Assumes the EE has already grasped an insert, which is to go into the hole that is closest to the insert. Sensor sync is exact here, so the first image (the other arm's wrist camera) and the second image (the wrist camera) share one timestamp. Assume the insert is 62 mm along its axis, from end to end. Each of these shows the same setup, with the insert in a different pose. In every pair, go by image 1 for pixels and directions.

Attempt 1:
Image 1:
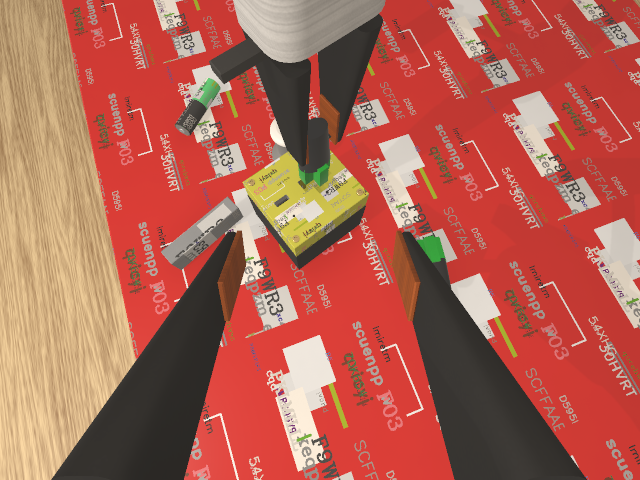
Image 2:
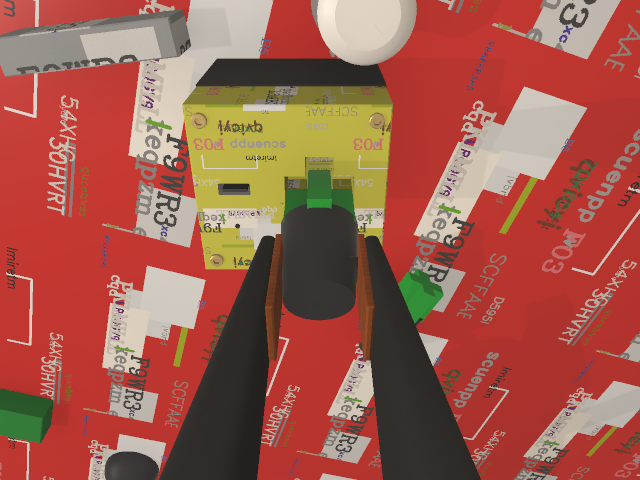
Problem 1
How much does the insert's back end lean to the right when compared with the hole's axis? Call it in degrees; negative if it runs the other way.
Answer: 0.0
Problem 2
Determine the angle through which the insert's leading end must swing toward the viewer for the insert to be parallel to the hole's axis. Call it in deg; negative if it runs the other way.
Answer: 0.0
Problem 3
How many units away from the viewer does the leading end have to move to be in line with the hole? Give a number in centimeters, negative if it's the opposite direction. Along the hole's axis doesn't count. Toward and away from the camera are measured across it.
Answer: 0.00
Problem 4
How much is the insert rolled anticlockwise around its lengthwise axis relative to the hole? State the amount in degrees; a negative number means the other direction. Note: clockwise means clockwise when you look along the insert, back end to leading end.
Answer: 0.0
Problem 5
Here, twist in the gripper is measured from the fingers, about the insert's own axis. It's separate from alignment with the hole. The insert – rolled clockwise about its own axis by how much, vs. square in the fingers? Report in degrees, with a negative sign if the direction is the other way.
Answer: 0.0
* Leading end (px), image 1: (314, 173)

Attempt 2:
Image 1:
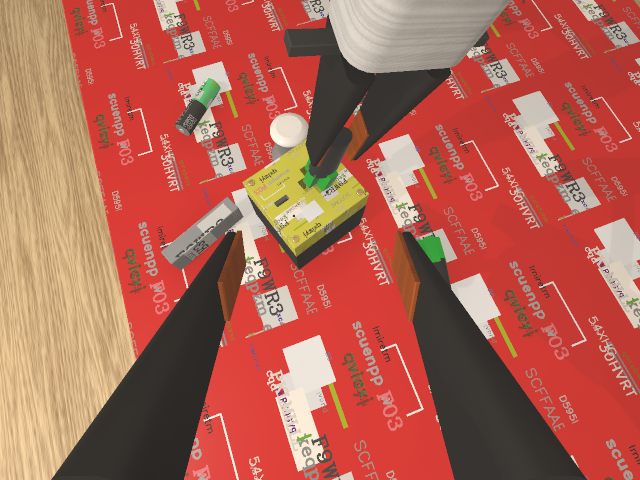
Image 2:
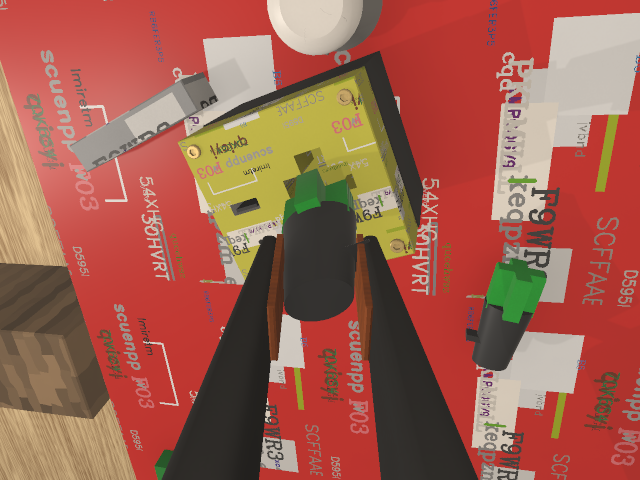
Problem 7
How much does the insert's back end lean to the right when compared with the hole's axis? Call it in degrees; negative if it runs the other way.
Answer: 13.3
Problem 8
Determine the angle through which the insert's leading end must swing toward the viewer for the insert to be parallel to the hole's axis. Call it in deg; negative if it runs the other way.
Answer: 1.4
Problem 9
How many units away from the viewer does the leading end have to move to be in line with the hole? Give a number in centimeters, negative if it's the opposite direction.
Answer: 0.29
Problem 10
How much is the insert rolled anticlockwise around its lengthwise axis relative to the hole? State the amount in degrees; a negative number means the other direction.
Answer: -0.2
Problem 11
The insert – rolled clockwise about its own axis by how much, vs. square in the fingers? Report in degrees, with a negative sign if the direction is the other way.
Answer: -21.9
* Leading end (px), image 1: (317, 177)
